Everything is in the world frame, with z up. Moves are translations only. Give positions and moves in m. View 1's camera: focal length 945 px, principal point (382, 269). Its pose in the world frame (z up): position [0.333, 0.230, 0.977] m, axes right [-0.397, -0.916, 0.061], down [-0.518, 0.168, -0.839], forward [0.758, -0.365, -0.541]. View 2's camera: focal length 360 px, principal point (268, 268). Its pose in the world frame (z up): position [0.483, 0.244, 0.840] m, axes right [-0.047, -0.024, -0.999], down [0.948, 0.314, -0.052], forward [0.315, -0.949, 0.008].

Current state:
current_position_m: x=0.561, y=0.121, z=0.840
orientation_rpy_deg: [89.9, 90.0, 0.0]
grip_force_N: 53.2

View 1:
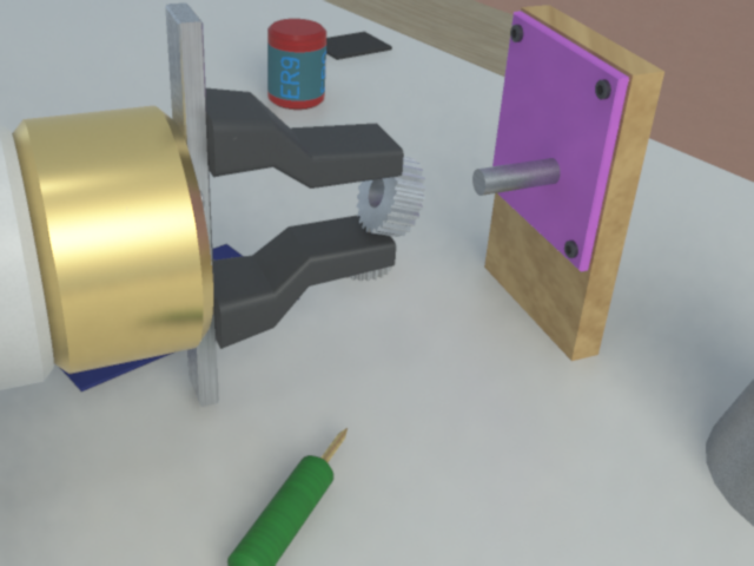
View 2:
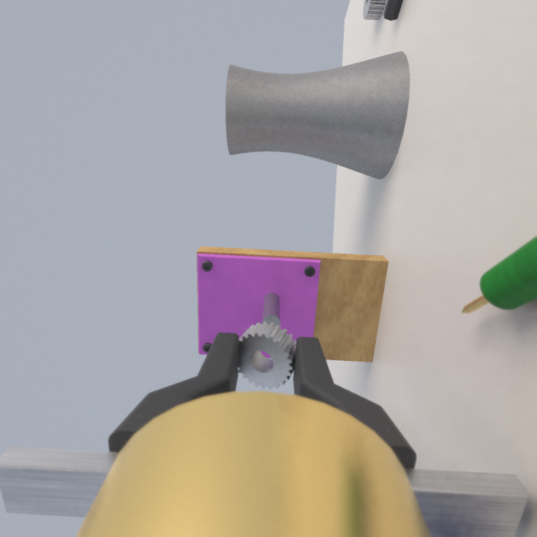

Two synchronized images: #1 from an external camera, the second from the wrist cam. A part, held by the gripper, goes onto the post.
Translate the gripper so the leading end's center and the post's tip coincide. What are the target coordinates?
x=0.563, y=0.094, z=0.840

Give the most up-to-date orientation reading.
[89.9, 90.0, 0.0]
